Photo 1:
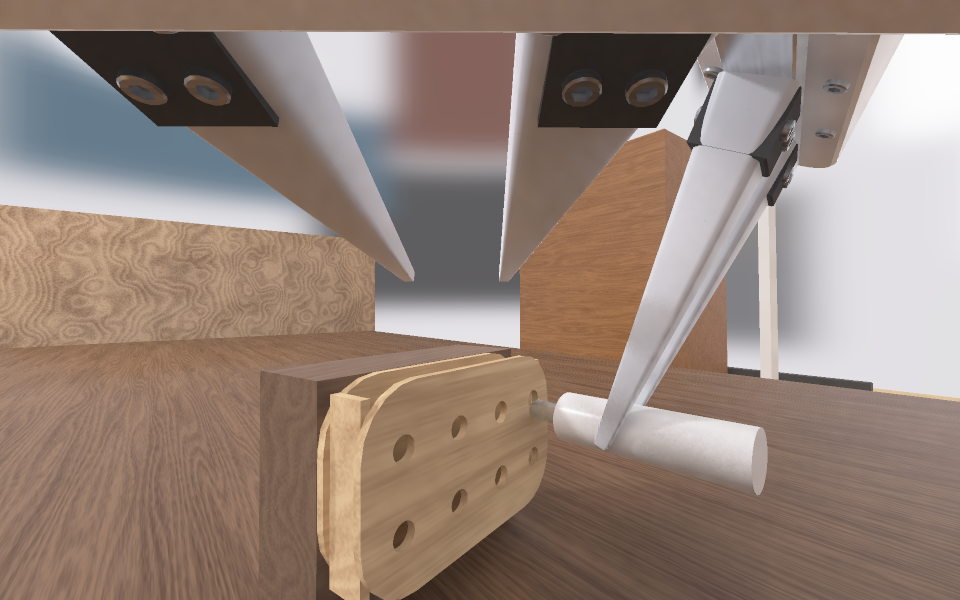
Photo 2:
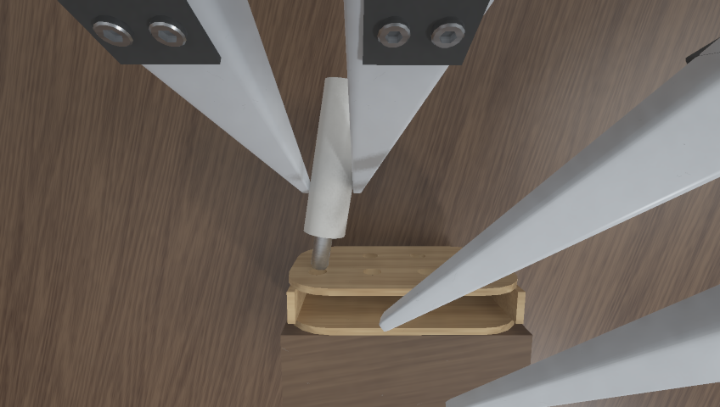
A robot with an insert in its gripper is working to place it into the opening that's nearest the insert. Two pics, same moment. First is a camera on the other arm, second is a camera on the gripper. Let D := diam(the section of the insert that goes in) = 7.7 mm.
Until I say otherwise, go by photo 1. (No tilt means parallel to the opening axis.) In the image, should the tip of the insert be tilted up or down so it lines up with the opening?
down

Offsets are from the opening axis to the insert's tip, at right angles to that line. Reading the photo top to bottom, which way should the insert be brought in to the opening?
Toward the top

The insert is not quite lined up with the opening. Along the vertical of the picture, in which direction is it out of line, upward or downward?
Downward

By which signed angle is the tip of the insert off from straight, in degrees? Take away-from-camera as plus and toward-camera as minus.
+9°

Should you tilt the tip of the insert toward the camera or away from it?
toward
